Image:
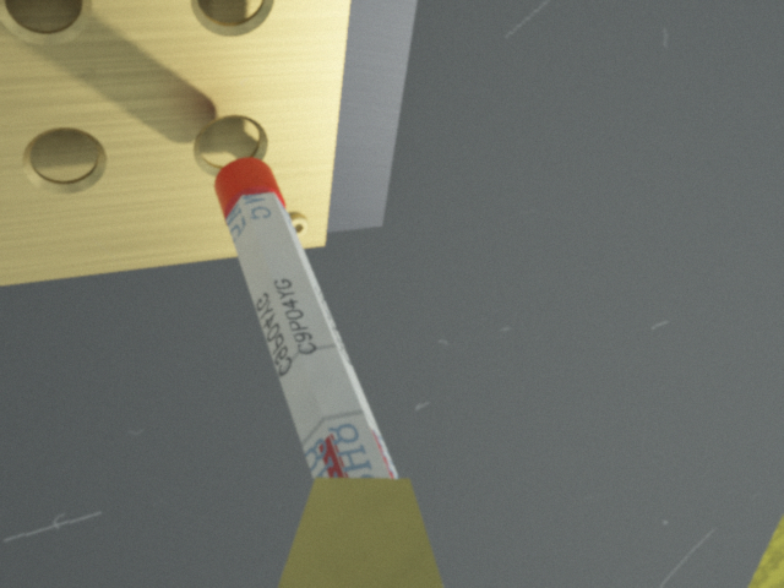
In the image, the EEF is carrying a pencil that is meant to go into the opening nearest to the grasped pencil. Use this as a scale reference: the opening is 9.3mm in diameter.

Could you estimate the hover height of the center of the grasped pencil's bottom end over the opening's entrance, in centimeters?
0.8 cm

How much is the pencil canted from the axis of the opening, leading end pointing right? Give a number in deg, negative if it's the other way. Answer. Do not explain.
0

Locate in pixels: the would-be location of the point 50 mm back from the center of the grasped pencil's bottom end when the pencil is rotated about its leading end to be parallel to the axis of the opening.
(346, 447)

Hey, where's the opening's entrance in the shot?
(231, 147)

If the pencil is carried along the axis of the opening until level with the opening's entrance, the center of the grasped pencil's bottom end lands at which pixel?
(230, 147)

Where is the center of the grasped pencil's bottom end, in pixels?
(242, 178)

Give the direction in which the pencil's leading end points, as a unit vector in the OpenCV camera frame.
[-0.33, -0.67, 0.67]
